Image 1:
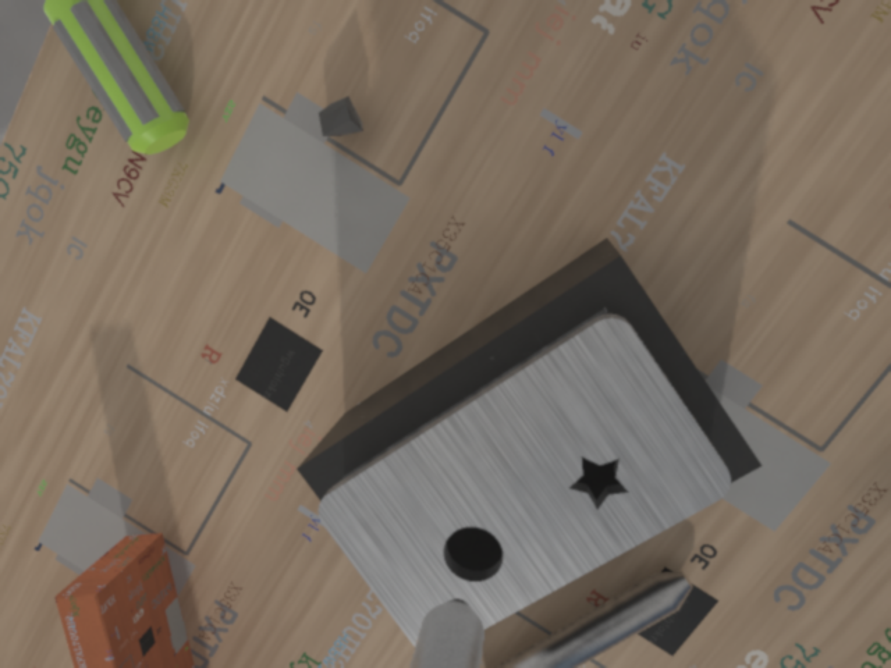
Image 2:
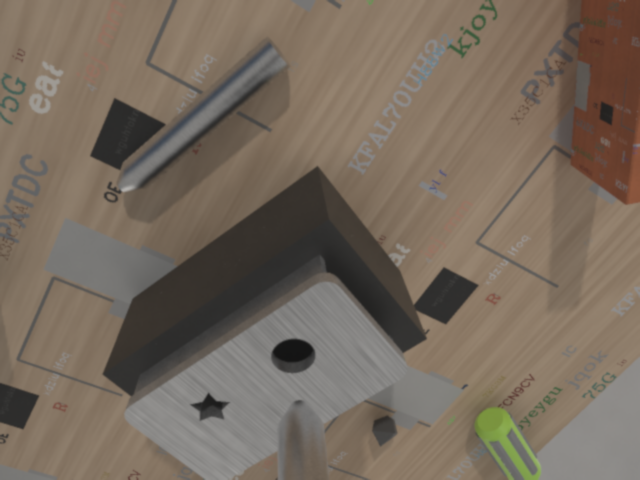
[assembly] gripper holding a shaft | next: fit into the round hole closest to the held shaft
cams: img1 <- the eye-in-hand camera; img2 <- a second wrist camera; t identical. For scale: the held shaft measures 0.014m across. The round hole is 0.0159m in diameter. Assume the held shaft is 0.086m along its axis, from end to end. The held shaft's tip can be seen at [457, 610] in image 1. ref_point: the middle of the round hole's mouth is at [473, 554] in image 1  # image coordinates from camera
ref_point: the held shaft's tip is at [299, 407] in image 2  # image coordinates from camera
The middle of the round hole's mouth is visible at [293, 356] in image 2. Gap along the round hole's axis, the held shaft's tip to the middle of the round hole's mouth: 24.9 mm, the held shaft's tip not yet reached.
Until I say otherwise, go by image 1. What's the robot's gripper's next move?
Shift the shaft 1 mm right and 1 mm closer to the camera. Then slide it straight in.
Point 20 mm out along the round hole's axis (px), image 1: [464, 596]
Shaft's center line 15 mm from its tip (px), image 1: [448, 650]
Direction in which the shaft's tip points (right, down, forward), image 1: [0.14, -0.21, 0.97]
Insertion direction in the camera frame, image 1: [0.14, -0.21, 0.97]
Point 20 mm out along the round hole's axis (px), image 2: [295, 397]
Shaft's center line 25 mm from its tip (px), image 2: [303, 475]
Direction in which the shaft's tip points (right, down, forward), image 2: [-0.08, -0.48, 0.88]
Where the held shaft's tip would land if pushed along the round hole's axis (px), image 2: [296, 354]
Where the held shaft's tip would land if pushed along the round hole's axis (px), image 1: [469, 556]

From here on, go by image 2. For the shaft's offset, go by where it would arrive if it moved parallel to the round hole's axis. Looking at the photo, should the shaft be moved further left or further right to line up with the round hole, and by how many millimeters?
Further left, 1 mm

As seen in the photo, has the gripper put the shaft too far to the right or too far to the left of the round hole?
It has put it too far to the right.
